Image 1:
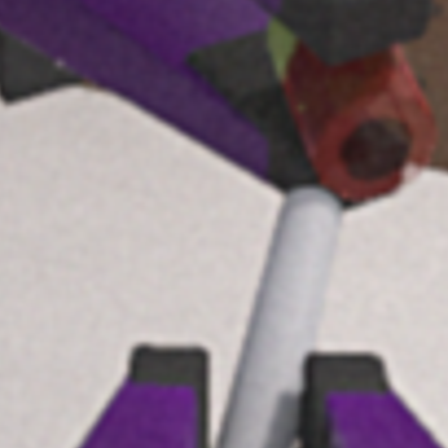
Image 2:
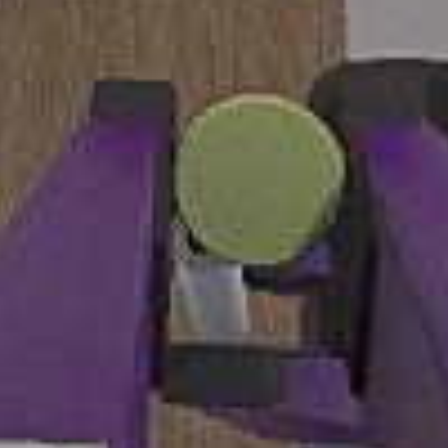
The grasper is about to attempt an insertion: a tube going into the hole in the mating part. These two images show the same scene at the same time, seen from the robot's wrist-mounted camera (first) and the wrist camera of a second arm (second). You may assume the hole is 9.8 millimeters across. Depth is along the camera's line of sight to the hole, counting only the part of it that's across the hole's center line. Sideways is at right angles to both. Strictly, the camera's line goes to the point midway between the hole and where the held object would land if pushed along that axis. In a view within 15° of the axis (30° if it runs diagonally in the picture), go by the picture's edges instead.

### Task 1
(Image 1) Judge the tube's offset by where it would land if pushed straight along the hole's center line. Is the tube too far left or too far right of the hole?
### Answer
left
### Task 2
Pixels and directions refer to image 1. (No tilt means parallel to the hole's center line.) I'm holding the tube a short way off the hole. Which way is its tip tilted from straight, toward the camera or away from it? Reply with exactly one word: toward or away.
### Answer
away
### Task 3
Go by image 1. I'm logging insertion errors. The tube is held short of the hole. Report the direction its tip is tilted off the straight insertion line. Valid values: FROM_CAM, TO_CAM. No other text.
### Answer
FROM_CAM
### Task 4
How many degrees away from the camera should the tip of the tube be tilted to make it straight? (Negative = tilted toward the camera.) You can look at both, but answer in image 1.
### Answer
-12°
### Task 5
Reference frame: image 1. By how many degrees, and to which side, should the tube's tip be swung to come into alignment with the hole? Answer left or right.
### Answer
17 degrees, left
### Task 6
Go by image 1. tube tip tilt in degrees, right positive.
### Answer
17
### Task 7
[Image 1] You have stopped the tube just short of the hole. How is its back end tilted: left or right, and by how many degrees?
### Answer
Left, 17°
